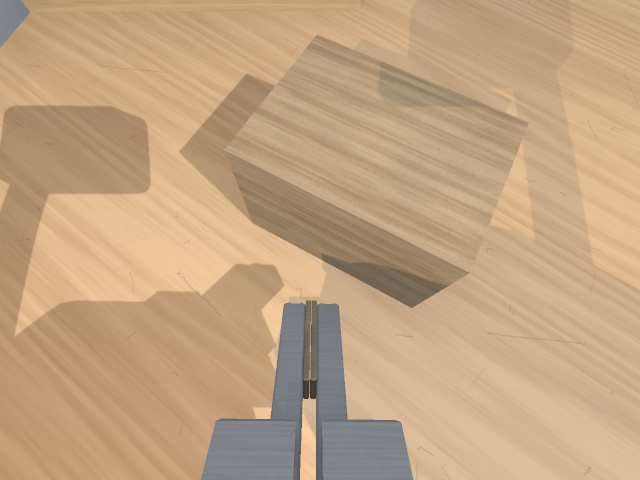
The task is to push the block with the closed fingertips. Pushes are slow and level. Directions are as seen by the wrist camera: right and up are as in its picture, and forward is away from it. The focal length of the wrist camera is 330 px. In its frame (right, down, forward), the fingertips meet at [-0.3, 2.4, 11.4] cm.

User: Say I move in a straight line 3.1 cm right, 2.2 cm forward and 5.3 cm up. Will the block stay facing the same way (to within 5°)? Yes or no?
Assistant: No

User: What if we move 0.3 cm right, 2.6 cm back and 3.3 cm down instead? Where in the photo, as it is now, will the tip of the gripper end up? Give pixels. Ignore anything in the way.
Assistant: [321, 452]

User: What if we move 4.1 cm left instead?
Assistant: [192, 309]
